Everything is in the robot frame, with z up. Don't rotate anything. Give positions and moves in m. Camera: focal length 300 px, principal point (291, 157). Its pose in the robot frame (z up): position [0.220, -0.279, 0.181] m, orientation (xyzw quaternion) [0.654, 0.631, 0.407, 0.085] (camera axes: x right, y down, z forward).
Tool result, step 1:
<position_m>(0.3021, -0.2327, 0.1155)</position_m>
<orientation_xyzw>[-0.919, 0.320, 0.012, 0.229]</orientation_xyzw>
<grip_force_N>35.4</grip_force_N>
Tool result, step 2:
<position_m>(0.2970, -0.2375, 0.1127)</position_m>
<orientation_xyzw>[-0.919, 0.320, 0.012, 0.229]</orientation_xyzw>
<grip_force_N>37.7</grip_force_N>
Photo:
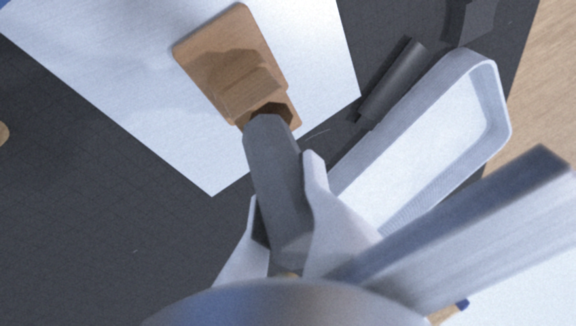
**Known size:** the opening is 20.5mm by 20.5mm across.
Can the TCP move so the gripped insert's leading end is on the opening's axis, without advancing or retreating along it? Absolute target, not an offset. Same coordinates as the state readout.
(0.2947, -0.2339, 0.1127)
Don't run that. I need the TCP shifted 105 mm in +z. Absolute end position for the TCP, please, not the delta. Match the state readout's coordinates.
(0.2970, -0.2375, 0.2177)
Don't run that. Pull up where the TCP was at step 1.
(0.3021, -0.2327, 0.1155)
